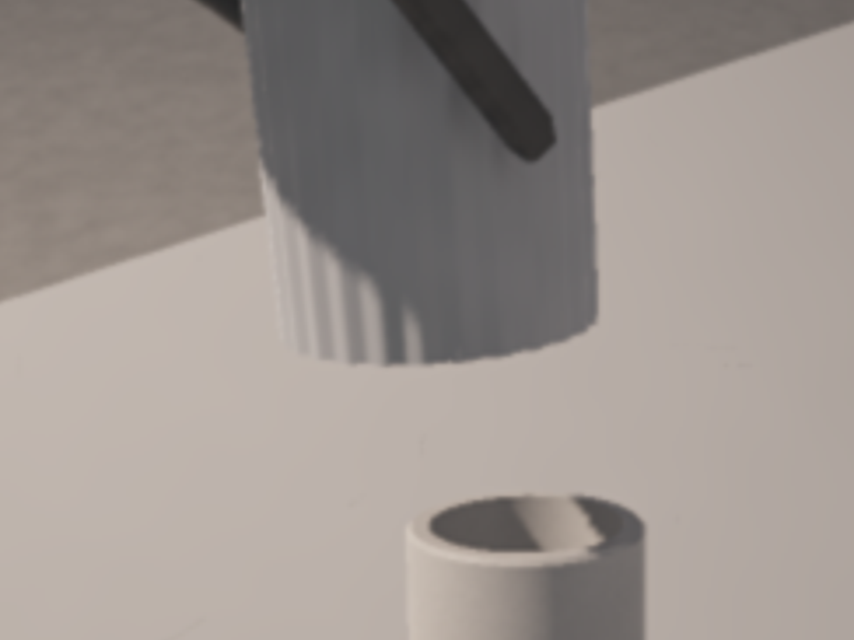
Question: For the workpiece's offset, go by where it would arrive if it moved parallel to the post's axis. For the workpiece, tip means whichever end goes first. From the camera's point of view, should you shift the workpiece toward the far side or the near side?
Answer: The far side

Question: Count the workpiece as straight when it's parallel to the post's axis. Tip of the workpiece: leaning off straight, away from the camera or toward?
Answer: Away

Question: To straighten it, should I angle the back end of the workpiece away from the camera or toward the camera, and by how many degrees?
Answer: Away from the camera, 7 degrees

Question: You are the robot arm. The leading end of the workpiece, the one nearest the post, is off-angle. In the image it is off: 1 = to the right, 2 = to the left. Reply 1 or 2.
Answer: 1

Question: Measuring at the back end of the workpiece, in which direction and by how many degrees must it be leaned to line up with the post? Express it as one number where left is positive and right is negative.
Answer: -3°

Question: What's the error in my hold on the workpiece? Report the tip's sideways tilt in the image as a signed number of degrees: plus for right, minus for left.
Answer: 3°

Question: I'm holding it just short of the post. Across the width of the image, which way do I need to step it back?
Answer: To the right.
